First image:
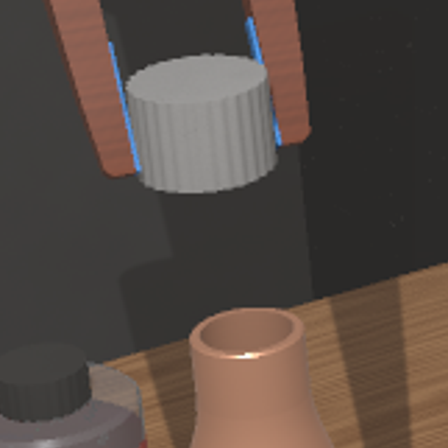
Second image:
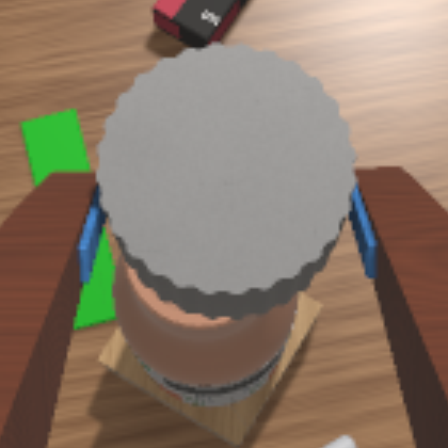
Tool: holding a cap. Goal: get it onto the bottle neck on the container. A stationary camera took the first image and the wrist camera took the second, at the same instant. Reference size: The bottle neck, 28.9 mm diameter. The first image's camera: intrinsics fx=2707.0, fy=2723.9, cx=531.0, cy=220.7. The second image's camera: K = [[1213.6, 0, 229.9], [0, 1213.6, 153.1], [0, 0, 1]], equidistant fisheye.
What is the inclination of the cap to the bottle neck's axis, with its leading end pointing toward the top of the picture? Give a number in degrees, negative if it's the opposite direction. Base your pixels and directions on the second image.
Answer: 0
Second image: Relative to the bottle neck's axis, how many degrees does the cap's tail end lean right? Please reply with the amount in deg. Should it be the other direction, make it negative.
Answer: 0
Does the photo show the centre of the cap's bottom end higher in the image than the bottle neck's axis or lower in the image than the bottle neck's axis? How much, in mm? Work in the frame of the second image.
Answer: 2.2 mm lower
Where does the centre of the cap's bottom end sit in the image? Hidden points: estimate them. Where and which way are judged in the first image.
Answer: (206, 166)
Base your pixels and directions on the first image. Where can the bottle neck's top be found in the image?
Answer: (246, 330)
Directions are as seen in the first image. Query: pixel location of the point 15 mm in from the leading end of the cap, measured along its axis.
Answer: (200, 108)
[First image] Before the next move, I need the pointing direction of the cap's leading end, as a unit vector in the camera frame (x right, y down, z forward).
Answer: [0.06, 0.92, 0.39]
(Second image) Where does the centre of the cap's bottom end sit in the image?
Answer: (226, 206)
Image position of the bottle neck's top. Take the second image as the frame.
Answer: (200, 251)
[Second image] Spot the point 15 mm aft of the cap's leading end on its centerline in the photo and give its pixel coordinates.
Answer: (226, 180)
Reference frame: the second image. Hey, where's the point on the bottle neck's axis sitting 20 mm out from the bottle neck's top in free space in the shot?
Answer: (197, 227)
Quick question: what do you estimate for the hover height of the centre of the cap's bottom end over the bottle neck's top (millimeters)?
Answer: 44.4
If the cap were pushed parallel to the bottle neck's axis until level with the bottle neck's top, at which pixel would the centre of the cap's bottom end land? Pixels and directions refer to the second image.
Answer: (227, 263)
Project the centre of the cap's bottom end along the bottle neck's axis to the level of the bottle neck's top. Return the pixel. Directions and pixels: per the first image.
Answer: (225, 331)
